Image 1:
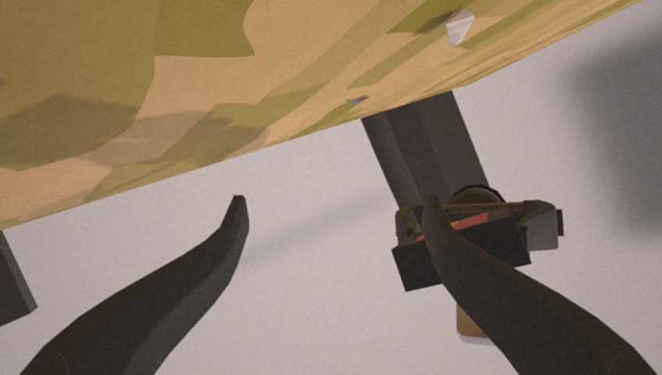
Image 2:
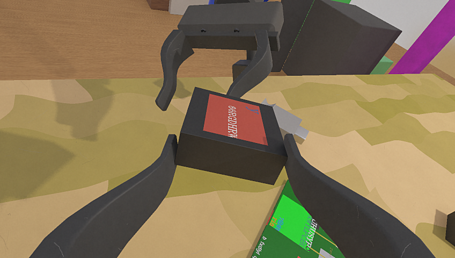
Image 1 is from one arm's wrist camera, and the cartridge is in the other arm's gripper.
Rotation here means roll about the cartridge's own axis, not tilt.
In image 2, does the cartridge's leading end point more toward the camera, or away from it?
away

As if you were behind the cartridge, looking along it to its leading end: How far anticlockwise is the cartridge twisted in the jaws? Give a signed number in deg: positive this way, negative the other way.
-16
